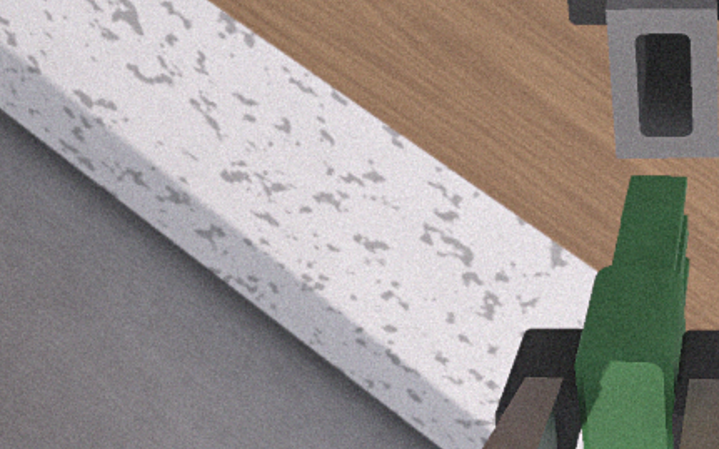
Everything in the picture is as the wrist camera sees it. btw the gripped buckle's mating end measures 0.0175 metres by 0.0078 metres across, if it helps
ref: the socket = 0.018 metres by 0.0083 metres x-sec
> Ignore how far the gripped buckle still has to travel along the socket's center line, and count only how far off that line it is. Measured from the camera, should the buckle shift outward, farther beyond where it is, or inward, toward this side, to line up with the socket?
Inward

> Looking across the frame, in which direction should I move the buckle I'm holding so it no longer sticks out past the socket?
To the left.

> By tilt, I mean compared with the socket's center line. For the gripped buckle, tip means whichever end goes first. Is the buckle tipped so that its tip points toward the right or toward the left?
Its tip points toward the right.

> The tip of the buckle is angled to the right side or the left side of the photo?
It is angled to the right side.
